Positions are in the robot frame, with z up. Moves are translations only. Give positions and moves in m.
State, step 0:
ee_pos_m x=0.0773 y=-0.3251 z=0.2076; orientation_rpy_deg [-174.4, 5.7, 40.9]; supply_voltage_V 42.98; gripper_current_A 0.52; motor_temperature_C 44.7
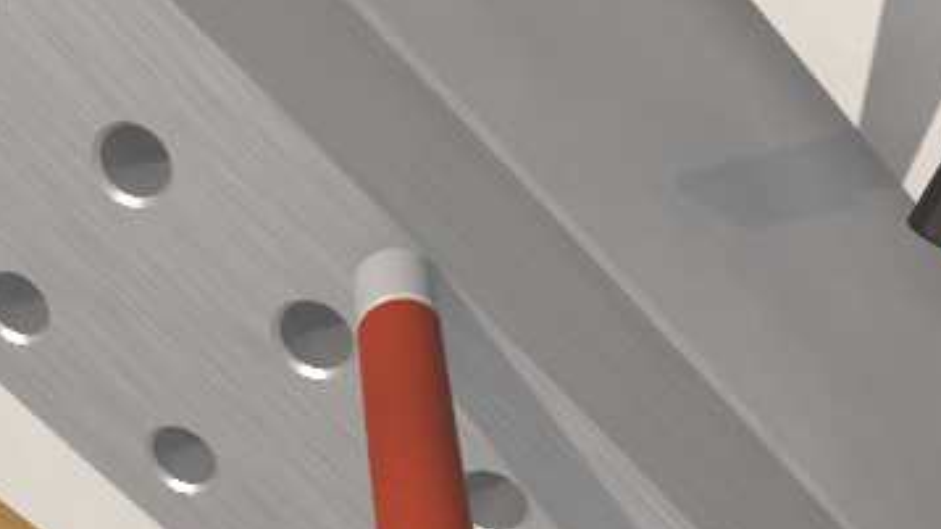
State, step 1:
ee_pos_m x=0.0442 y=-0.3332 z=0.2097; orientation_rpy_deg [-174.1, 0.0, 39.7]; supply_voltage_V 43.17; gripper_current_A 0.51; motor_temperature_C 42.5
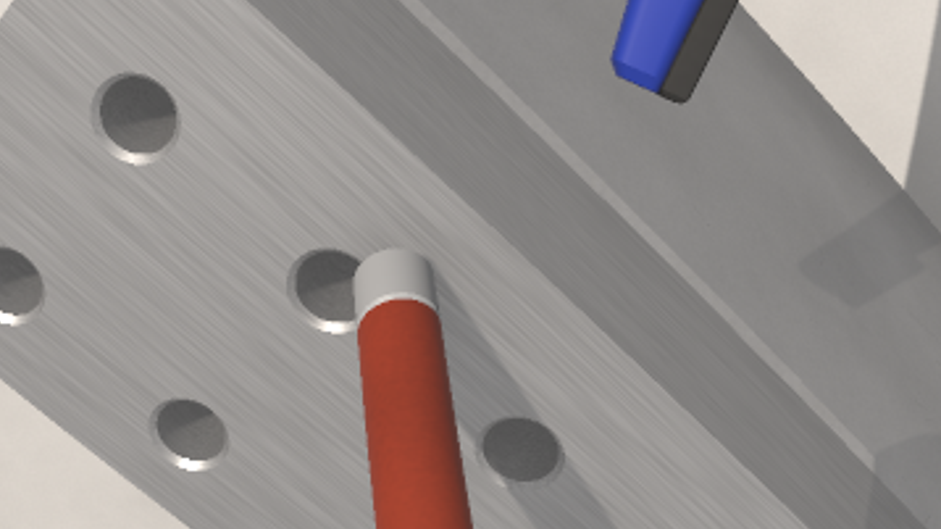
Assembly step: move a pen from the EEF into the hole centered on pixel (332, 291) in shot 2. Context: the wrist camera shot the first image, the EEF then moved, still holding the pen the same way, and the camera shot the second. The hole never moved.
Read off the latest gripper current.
0.51 A
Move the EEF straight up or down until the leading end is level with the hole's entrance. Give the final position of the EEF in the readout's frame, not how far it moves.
x=0.0442 y=-0.3332 z=0.2083
